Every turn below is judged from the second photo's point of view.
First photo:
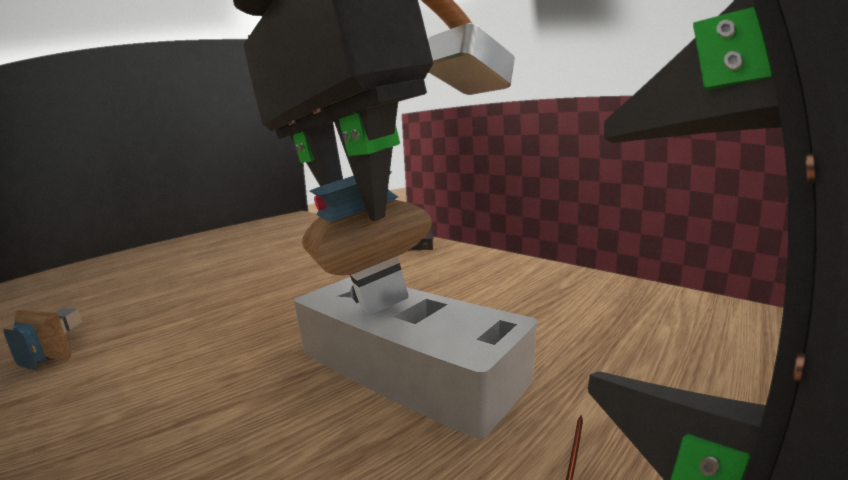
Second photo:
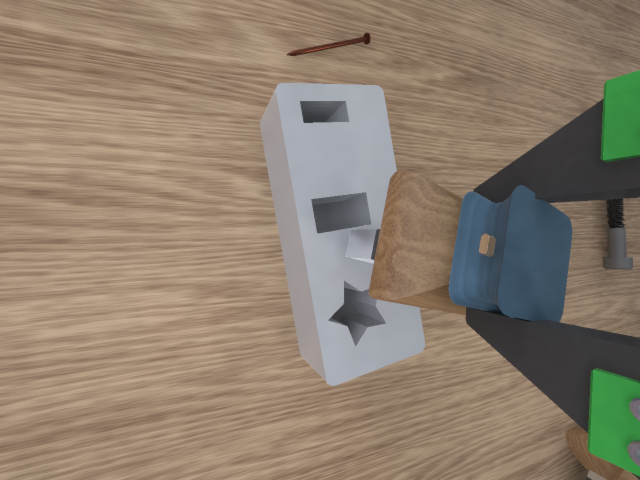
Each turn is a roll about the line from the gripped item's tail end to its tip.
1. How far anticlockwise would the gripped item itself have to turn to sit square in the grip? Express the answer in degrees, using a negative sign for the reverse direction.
10

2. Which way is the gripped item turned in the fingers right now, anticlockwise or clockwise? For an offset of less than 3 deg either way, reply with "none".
clockwise
